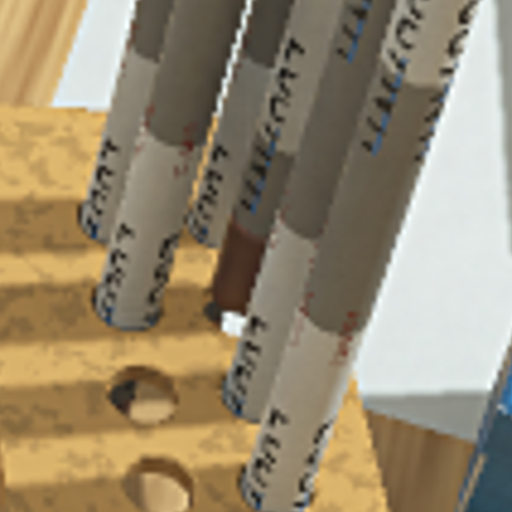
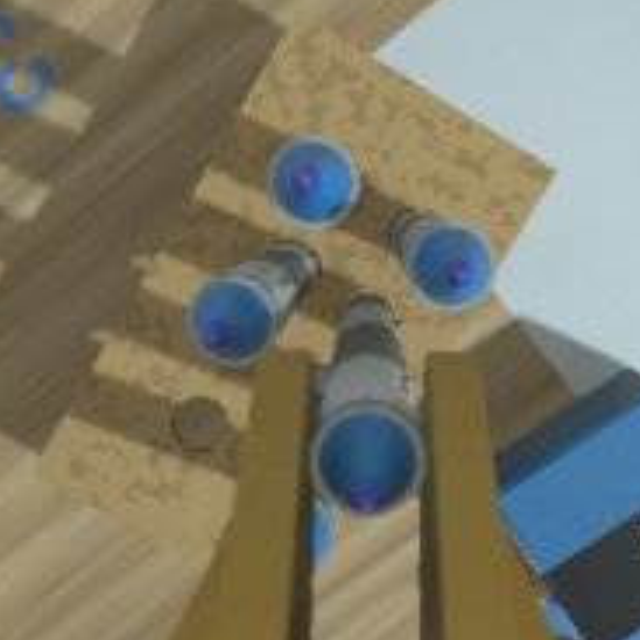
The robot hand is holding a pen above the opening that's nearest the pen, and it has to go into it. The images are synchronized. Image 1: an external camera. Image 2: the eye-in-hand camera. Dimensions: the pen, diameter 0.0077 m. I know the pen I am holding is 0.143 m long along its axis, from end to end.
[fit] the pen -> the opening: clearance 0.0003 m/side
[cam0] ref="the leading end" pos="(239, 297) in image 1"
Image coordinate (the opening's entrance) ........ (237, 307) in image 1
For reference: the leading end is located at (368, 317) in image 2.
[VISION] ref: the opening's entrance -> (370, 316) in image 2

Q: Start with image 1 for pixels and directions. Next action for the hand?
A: It's lined up and straight, so push it straight in.
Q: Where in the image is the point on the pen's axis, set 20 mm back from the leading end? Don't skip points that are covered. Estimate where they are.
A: (276, 178)
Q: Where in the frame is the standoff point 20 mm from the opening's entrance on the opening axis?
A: (274, 188)
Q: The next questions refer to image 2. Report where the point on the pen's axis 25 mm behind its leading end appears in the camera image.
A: (368, 331)
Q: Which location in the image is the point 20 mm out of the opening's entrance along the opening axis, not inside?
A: (370, 327)
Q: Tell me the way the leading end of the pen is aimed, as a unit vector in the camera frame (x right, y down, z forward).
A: [-0.06, -0.17, 0.98]
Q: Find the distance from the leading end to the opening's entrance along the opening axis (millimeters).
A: 1.8
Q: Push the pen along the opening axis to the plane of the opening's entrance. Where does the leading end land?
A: (368, 316)
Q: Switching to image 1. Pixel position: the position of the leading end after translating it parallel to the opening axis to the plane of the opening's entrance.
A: (236, 307)
